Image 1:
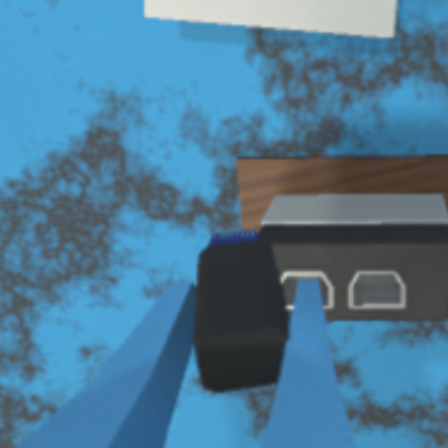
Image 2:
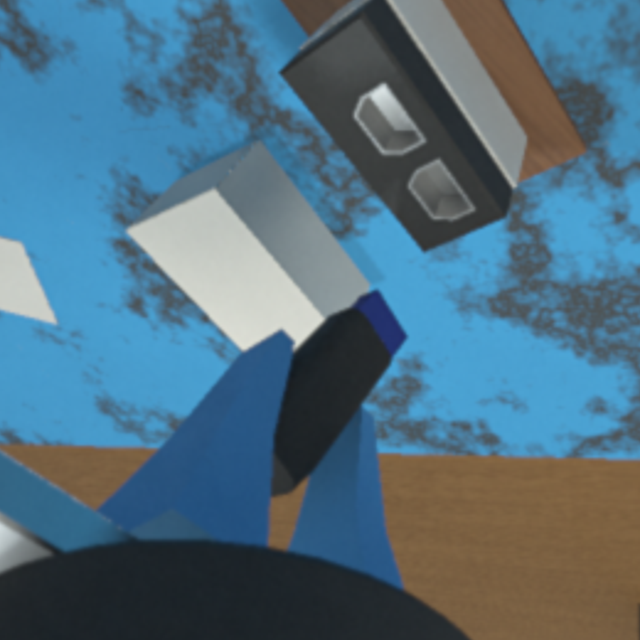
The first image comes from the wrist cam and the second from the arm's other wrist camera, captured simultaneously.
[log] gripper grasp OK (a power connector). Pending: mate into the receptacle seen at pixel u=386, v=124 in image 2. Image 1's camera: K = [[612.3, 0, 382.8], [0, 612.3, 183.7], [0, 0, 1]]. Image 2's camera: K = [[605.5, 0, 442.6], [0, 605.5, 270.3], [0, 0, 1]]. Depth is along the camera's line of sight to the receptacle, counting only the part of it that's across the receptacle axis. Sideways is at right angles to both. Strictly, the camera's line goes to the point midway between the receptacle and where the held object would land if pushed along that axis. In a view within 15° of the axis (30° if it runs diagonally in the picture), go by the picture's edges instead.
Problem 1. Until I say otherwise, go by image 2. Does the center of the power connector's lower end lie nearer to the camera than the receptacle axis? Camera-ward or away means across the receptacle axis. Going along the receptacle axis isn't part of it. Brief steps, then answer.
Image 2: tip at (378, 318), receptacle at (386, 124)
Image 1: tip at (235, 249), receptacle at (376, 289)
Let g be the gap along the axis, d the offset away from image 2's camera, and s the offset to the right in image 2
s ≈ 18.5 mm
In image 2 it looks 41.1 mm out along the axis: 0.53 g + 0.84 d - 0.1 s = 41.1
In image 1 it looks -9.8 mm out along the axis: 0.45 g - 0.76 d + 0.47 s = -9.8
Solving: g = 21.9 mm, d = 37.3 mm
Answer: no

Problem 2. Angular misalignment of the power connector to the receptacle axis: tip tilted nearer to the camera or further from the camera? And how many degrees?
further, 8 deg
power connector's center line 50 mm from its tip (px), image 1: (245, 357)
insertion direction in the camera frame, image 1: [-0.01, -0.29, 0.96]
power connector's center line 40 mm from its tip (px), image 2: (289, 422)
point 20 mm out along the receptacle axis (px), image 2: (359, 168)
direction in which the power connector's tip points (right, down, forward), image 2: [0.34, -0.44, 0.83]
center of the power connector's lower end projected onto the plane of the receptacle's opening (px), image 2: (401, 262)
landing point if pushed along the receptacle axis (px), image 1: (252, 219)

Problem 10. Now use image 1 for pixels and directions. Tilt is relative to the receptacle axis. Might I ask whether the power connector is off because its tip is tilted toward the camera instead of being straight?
No

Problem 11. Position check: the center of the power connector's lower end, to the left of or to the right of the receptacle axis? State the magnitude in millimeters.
left, 39.6 mm
